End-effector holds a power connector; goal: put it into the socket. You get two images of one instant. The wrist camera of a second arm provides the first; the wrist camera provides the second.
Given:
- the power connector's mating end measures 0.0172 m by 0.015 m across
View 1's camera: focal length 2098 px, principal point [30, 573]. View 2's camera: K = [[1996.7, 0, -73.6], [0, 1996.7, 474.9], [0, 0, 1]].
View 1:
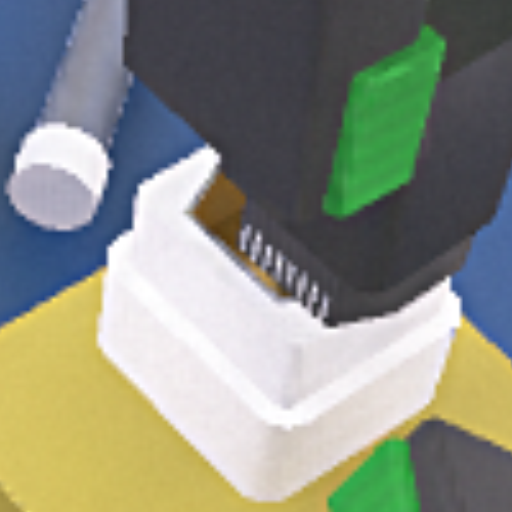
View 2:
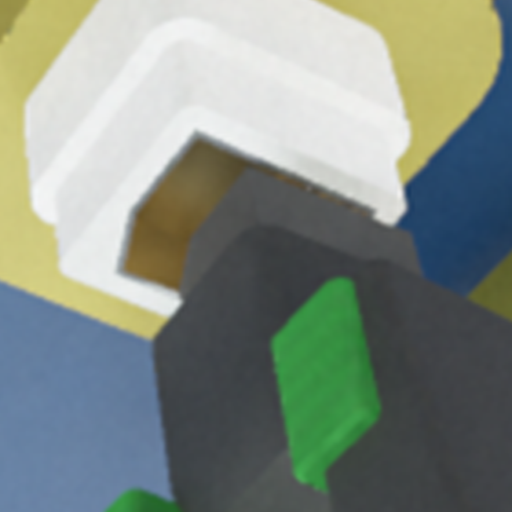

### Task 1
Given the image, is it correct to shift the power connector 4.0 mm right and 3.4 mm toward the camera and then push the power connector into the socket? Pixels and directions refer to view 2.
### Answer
Not yet. That move goes the wrong way. Move the power connector 4.0 mm left and 3.4 mm toward the camera. Then guide it straight in.
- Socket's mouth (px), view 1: [299, 218]
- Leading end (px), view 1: [339, 250]
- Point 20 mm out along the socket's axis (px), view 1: [336, 58]
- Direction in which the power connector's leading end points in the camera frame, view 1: [-0.05, 0.53, 0.85]
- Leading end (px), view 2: [281, 256]
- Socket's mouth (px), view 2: [230, 236]
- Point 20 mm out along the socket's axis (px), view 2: [260, 400]
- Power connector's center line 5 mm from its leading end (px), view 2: [288, 294]
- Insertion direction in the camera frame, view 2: [-0.02, -0.75, 0.66]
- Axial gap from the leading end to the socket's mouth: 0.1 mm
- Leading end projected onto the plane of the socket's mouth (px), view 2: [280, 255]
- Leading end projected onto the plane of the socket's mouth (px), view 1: [339, 251]
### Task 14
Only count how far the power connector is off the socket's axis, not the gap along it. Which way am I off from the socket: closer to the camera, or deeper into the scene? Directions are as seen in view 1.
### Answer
Closer to the camera.
